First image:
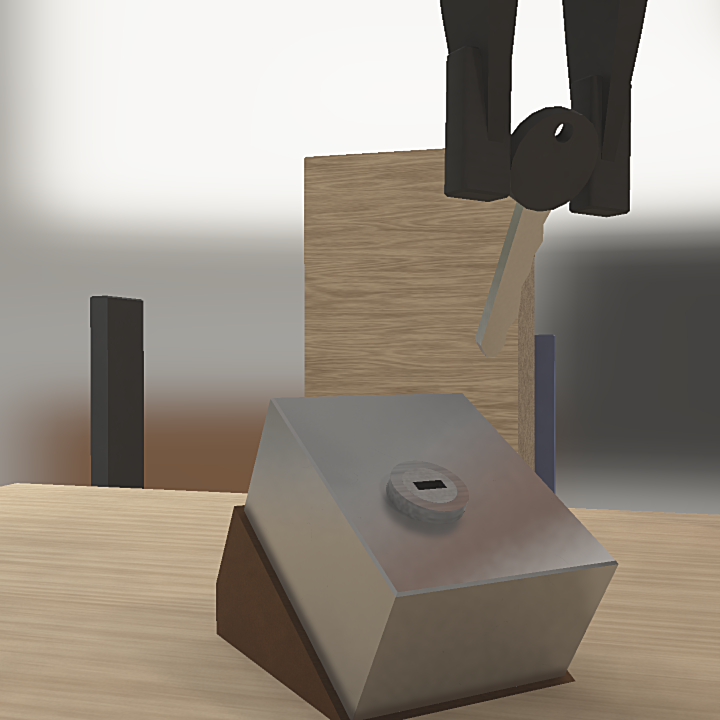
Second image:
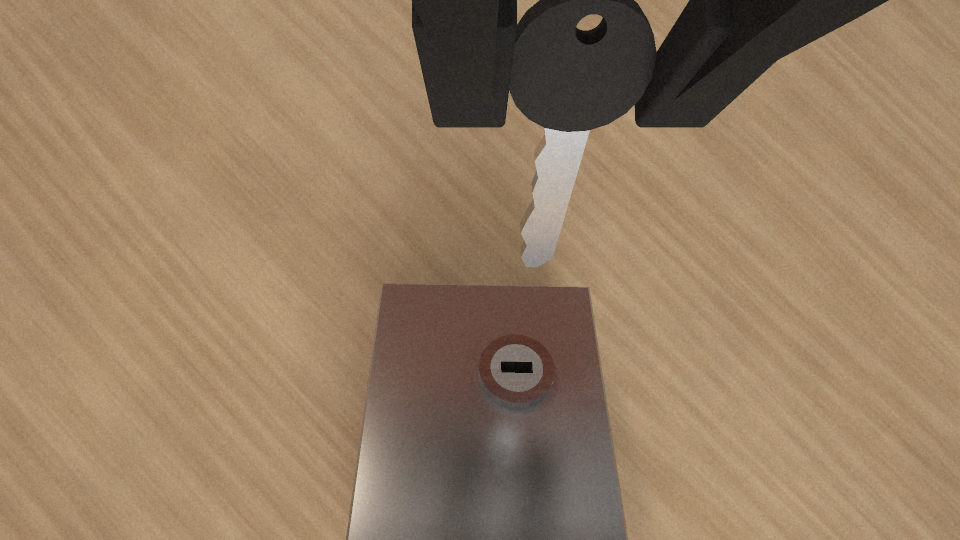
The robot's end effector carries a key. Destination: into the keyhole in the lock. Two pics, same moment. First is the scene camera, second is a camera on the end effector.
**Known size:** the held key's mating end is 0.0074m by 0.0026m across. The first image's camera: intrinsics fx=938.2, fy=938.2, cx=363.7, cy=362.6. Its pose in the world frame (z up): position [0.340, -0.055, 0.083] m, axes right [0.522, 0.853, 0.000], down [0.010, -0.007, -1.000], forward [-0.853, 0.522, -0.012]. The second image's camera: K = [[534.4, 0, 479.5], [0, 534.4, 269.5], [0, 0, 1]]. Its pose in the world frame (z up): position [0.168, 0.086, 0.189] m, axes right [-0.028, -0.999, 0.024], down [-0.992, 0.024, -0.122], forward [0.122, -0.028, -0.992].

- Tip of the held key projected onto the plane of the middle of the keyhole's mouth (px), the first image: (438, 495)
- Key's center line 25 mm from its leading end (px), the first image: (521, 247)
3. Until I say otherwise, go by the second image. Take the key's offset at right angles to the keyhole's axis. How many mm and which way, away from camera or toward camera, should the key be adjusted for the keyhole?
3.7 mm toward the camera.
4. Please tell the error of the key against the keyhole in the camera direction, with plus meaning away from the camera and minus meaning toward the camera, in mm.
+3.7 mm
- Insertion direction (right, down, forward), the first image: [-0.25, 0.86, 0.45]
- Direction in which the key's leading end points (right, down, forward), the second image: [-0.08, 0.61, 0.79]
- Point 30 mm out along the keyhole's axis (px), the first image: (467, 377)
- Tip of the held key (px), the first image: (488, 353)
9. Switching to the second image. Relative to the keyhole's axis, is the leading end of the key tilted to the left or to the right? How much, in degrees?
3 degrees left
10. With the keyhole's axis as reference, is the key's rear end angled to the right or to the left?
Right
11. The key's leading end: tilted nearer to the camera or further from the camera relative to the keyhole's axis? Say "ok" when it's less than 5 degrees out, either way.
ok
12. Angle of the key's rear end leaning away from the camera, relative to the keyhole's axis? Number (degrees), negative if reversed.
1
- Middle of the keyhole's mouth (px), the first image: (429, 485)
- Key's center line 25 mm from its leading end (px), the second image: (554, 167)
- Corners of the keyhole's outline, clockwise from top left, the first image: (412, 482), (440, 479), (447, 487), (418, 490)
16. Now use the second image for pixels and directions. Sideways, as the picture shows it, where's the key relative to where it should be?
Too far left
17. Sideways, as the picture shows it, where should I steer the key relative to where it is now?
Further right
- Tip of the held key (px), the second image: (531, 262)
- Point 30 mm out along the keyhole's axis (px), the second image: (528, 300)
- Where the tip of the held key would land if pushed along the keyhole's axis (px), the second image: (515, 354)
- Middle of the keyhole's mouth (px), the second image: (516, 367)
